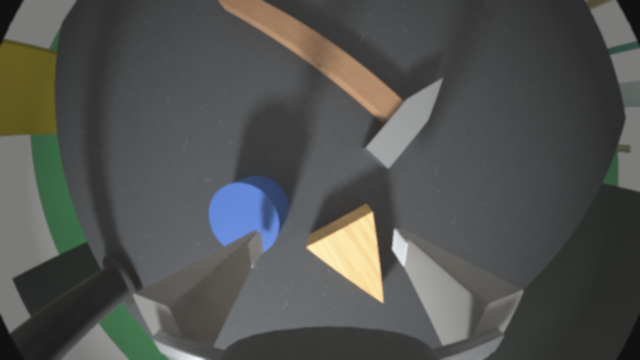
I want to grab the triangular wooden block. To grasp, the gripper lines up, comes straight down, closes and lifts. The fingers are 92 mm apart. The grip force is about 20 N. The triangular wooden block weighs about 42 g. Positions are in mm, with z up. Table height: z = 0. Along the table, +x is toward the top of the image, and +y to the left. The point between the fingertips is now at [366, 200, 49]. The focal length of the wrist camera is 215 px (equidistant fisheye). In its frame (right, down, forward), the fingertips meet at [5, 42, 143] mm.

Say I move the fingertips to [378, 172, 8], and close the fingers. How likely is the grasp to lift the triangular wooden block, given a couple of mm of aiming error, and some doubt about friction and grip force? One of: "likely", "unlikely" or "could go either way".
could go either way

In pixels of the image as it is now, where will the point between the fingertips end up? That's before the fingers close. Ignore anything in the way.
[360, 209]

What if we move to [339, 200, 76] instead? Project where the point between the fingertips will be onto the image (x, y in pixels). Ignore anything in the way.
[327, 297]

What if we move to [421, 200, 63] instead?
[328, 162]

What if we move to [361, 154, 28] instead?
[385, 236]

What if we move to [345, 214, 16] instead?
[311, 248]
